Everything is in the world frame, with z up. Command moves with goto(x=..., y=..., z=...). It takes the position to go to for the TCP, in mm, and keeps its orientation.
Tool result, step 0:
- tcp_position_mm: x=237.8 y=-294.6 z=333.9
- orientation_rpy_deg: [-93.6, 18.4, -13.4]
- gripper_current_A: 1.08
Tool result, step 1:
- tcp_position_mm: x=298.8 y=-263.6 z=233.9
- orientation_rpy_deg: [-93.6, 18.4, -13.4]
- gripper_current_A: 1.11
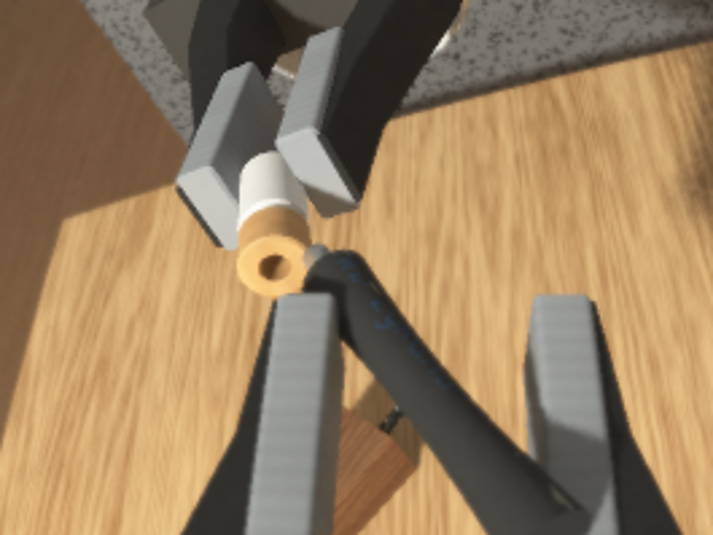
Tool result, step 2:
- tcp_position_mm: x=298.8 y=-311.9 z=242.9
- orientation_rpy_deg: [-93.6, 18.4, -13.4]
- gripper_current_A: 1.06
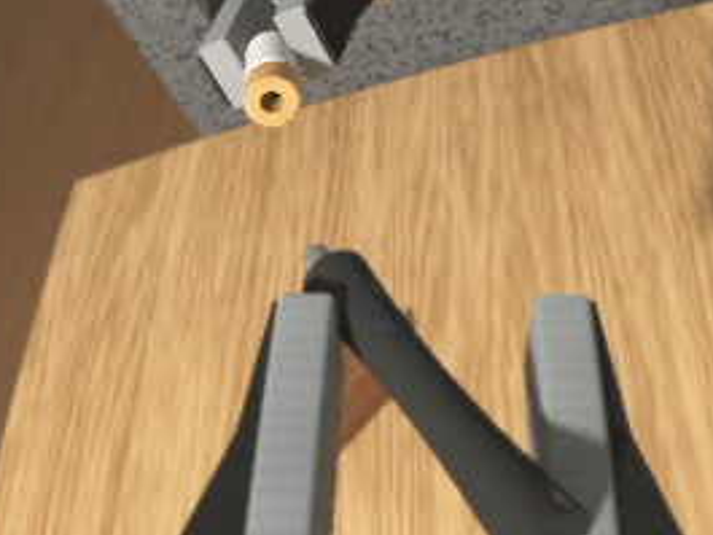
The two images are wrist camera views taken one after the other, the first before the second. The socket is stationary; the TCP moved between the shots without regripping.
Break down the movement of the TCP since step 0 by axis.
x=61.0 y=-17.3 z=-91.0
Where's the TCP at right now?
x=298.8 y=-311.9 z=242.9
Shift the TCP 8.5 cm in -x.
goto(x=213.8, y=-311.9, z=242.9)
